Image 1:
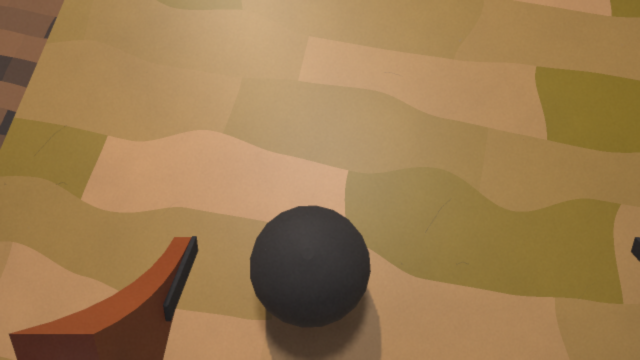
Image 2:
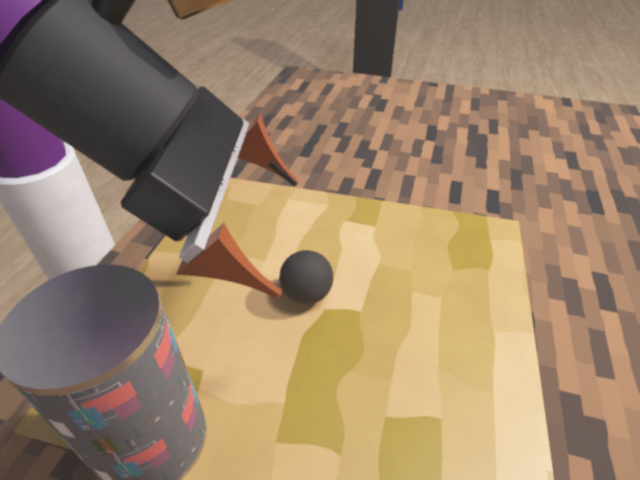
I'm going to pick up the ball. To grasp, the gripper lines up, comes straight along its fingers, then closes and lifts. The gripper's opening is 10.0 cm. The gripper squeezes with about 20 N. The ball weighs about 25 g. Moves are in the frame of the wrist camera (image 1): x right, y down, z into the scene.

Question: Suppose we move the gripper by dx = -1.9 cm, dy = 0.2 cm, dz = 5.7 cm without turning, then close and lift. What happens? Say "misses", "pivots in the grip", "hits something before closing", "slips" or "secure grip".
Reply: slips
